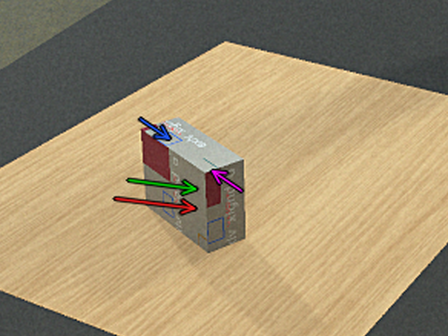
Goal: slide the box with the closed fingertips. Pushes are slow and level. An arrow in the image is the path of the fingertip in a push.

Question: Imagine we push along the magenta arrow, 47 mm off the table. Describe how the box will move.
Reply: It slides along with almost no turn.
